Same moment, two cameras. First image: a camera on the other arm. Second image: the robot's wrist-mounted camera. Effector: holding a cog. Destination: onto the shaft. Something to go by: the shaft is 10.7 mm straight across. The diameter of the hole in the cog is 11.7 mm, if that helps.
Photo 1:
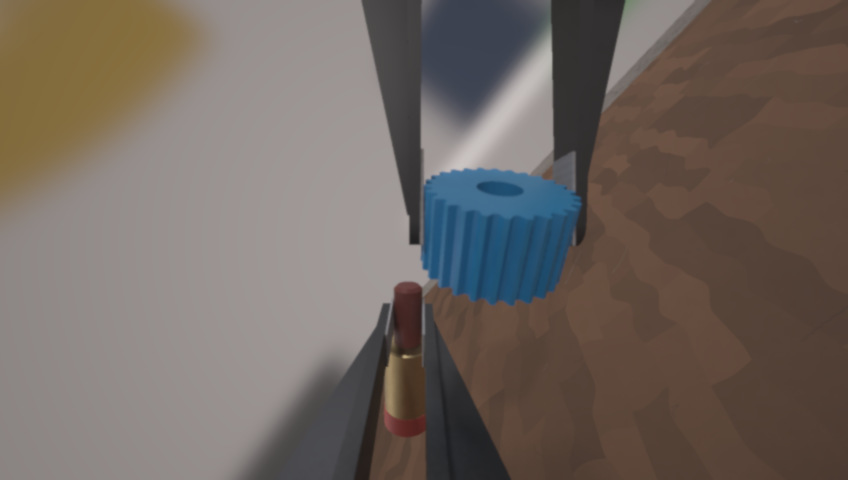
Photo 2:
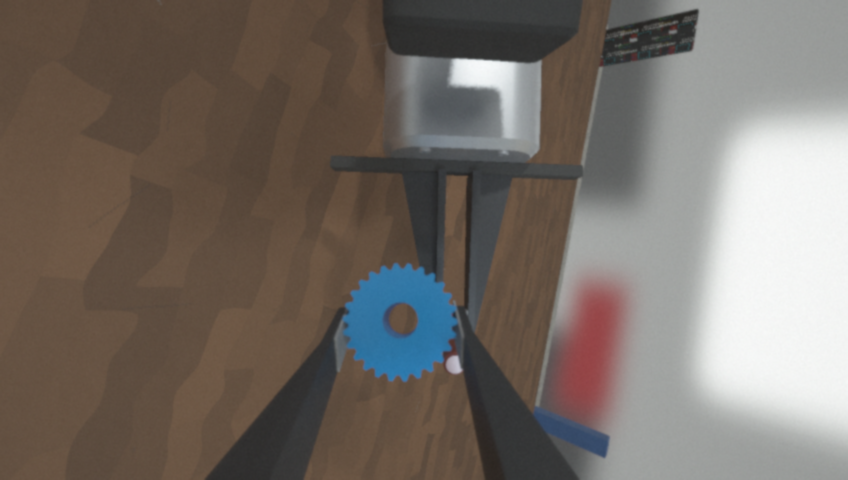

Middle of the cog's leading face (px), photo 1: (488, 262)
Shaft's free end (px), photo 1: (408, 285)
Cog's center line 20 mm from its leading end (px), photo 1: (498, 195)
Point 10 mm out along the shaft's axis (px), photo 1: (408, 258)
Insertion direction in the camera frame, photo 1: [-0.01, 0.98, 0.21]
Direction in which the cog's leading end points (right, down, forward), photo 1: [-0.05, 0.88, 0.46]
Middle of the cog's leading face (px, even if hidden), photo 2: (403, 318)
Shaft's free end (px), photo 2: (455, 364)
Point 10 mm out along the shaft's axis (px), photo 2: (458, 375)
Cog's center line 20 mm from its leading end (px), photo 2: (400, 320)
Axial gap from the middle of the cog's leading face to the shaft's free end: 16.4 mm
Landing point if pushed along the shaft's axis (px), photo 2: (404, 307)
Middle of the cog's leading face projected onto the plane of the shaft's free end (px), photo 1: (484, 316)

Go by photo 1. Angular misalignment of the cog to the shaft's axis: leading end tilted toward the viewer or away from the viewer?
Away

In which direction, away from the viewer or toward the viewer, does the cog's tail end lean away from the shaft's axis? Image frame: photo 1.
Toward

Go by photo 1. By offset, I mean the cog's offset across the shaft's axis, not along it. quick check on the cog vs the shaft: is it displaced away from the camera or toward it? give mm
toward the camera, 23.9 mm

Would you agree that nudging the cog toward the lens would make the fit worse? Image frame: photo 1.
Yes

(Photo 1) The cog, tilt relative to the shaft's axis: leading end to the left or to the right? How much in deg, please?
Left, 3°

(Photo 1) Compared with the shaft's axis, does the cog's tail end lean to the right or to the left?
Right

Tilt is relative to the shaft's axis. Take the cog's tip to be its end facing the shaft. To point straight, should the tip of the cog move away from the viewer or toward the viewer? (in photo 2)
toward

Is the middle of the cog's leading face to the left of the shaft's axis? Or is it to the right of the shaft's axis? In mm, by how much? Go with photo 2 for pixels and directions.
Left, 18.9 mm

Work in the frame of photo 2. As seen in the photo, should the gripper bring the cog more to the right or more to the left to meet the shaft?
It should bring it more to the right.
